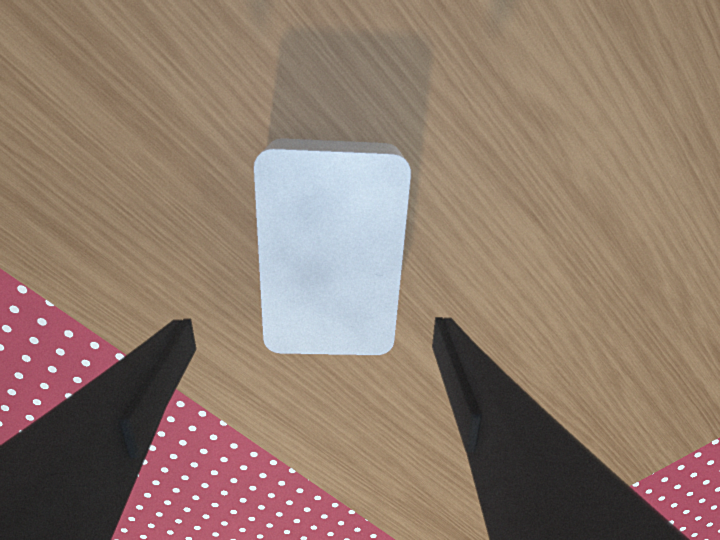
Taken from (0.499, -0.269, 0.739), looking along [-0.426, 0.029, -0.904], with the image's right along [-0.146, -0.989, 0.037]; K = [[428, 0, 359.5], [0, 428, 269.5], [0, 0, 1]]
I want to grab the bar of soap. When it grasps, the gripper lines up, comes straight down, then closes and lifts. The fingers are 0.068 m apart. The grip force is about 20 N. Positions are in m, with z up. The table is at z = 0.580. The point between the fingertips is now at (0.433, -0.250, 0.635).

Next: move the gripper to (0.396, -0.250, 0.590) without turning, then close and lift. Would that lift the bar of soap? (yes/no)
no

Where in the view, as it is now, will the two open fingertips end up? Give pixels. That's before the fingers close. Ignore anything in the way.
(254, 347) and (417, 346)

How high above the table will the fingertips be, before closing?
0.010 m
